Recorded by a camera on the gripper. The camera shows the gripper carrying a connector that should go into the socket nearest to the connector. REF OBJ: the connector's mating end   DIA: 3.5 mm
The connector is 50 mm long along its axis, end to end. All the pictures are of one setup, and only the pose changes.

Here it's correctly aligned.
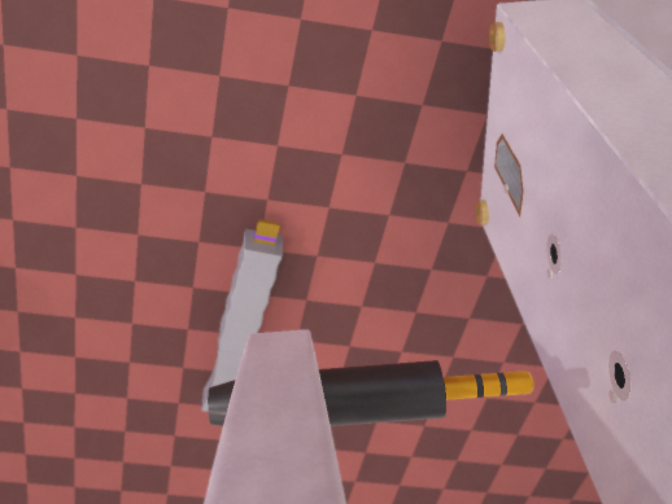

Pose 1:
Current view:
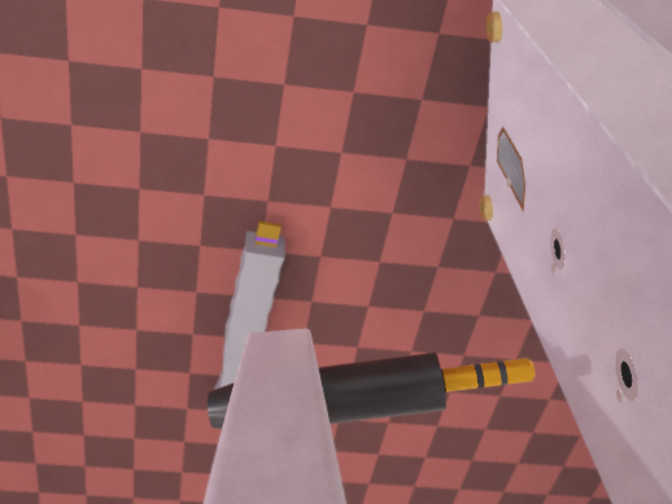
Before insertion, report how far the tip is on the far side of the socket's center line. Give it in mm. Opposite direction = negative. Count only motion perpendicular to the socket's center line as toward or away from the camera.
+2.0
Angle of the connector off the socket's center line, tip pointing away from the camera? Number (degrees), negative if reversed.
-1.8
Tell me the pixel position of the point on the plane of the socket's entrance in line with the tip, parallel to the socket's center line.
[618, 360]

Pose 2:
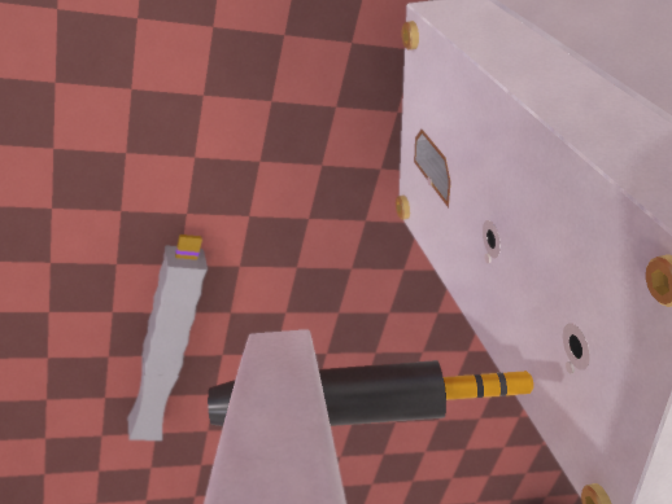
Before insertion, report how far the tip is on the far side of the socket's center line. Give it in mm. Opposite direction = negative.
-3.1
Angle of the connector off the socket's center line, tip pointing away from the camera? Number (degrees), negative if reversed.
-8.4
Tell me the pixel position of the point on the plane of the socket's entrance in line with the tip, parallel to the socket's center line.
[593, 368]

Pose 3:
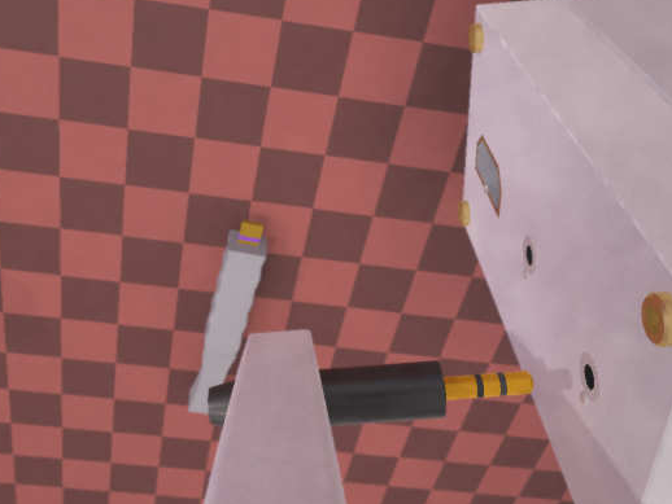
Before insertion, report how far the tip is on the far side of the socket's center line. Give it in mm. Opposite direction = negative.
+0.1
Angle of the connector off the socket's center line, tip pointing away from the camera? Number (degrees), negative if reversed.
0.0
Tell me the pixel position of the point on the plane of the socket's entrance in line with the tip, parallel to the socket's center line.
[589, 377]

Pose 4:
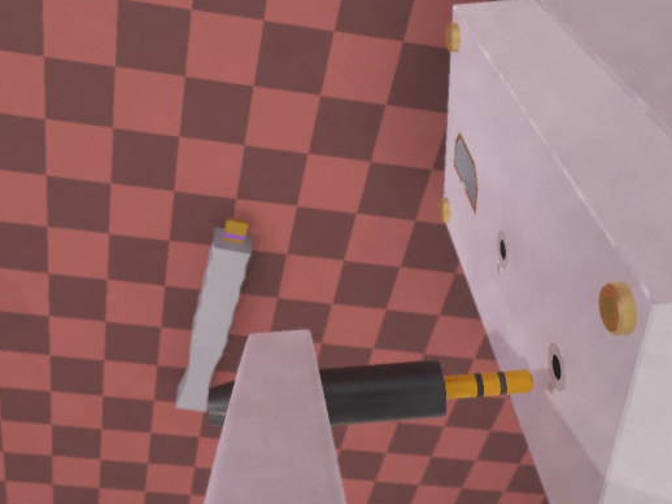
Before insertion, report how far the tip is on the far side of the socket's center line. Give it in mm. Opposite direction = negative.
-2.1
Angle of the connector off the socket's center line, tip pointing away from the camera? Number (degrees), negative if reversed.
+0.1
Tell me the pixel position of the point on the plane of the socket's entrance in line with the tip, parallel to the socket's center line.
[562, 378]

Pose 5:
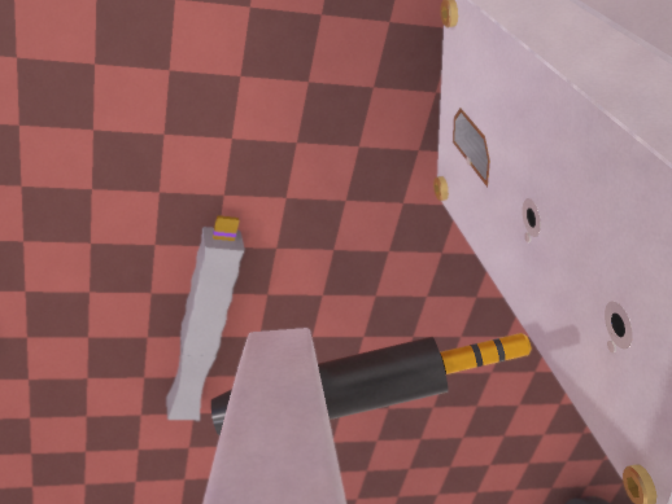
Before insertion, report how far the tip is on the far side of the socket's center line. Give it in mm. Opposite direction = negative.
-1.7
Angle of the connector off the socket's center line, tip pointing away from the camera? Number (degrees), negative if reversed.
-7.8
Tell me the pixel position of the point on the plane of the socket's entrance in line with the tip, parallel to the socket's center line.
[623, 324]

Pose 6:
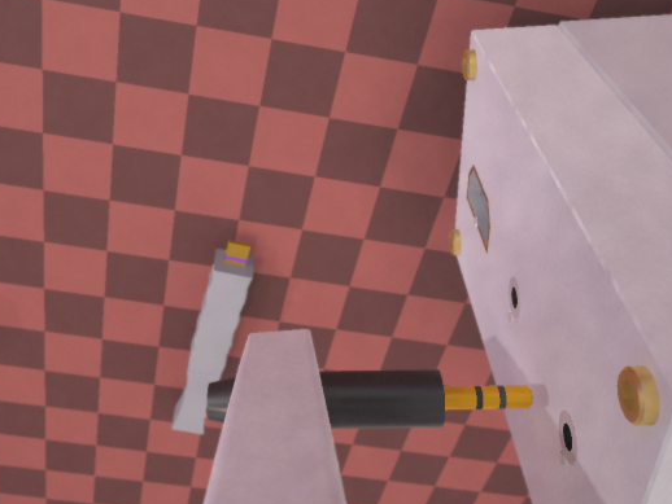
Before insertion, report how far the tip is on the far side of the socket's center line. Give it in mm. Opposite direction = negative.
+4.5
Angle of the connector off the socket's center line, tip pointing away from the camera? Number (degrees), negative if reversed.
+1.5
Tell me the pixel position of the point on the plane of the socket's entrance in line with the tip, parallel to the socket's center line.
[552, 395]
